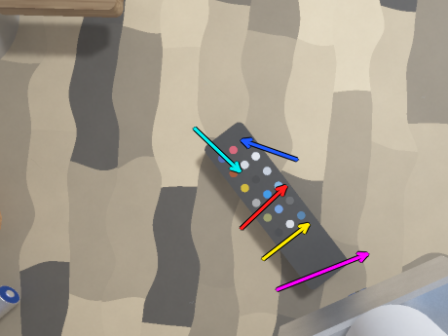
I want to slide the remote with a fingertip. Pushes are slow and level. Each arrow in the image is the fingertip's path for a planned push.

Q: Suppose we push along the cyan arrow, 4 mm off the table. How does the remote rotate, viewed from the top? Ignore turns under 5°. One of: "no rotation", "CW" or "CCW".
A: no rotation
